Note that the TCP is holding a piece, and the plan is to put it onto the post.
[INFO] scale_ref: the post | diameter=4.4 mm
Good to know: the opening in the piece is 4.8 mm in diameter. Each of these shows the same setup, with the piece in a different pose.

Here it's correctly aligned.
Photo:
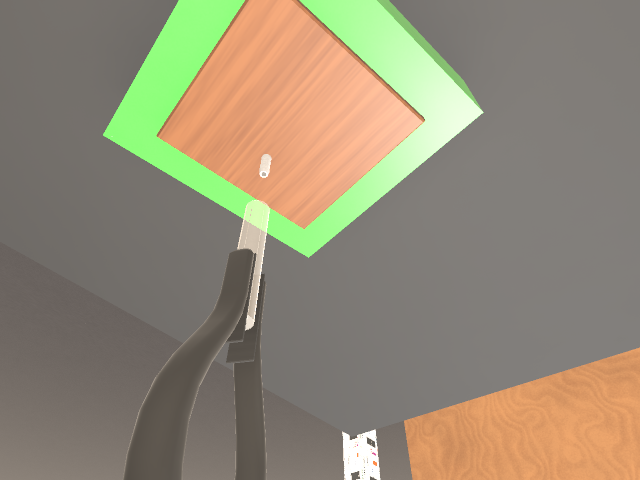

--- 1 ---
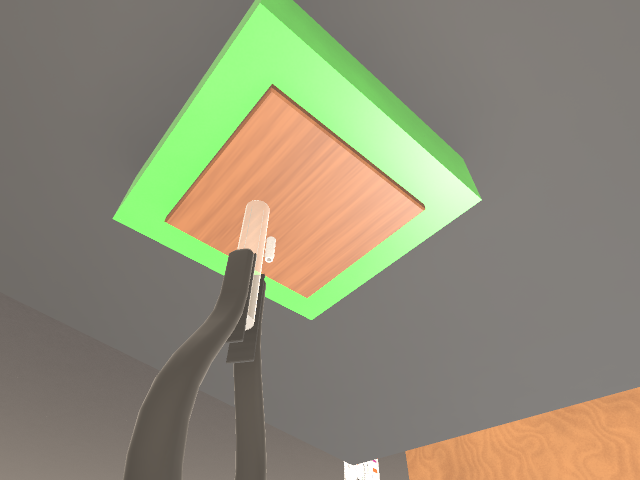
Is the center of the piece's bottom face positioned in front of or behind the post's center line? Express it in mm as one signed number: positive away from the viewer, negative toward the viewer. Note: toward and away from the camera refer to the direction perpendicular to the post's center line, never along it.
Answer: -29.4
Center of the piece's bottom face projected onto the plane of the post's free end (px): (258, 205)
